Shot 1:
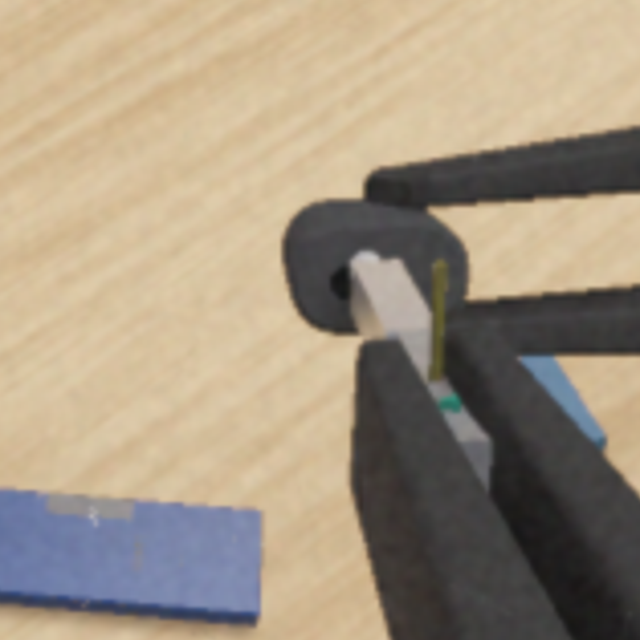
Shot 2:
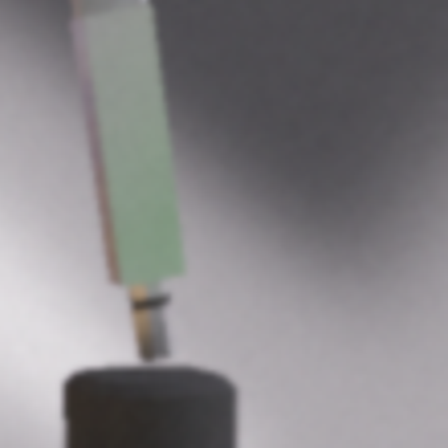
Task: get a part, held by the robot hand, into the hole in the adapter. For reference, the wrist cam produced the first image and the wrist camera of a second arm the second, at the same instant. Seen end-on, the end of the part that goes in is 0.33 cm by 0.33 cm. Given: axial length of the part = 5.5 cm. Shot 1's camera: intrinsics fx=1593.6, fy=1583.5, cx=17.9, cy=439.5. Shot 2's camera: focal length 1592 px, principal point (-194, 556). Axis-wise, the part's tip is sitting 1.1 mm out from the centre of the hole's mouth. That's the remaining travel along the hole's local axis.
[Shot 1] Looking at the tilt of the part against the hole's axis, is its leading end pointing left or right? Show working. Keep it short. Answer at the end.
Leading end at (365, 267)
20 mm back along its center line: (395, 327)
If it were straight, that would be at (382, 294)
The difference has a component of 14.9 px right
At about 10.7 px/mm, that's 14.9 / 10.7 = 1.4 mm
Its tail end leans asin(1.4 / 20) = 4° that way, so its leading end points left
=> Left

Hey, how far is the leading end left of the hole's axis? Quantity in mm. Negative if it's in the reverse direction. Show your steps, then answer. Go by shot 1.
Leading end at (365, 267), hole at (347, 282)
Gap along the axis ≈ 1.1 mm
Pushed straight in, it lands at (364, 266)
Its miss has a component of 16.6 px right
Scale that way ≈ 9.42 px/mm
Offset = 16.6 / 9.42 = 1.8 mm
=> -1.8

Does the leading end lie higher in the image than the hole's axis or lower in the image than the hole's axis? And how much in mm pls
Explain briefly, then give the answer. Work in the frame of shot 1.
Leading end at (365, 267), hole at (347, 282)
Gap along the axis ≈ 1.1 mm
Pushed straight in, it lands at (364, 266)
Its miss has a component of 17.0 px up in the image
Scale that way ≈ 9.17 px/mm
Offset = 17.0 / 9.17 = 1.9 mm
=> Higher, 1.9 mm

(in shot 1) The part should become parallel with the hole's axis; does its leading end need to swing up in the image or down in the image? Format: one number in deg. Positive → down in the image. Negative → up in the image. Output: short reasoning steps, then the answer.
Leading end at (365, 267)
20 mm back along its center line: (395, 327)
If it were straight, that would be at (382, 294)
The difference has a component of 32.8 px down in the image
At about 10.34 px/mm, that's 32.8 / 10.34 = 3.2 mm
Its tail end leans asin(3.2 / 20) = 9° that way, so its leading end points up in the image
=> 9

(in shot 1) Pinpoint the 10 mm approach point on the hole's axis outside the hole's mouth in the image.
(354, 296)

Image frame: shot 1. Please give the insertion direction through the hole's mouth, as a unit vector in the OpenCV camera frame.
[0.13, -0.23, 0.96]

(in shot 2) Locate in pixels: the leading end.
(158, 357)

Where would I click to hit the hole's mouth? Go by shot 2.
(132, 369)

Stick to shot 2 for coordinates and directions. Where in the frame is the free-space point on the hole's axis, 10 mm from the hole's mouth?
(132, 253)

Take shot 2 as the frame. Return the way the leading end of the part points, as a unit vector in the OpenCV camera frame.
[0.19, 0.94, 0.27]

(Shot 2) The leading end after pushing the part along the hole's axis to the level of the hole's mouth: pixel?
(158, 370)

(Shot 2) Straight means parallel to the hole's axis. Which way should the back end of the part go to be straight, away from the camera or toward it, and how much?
Away from the camera, 6 degrees.
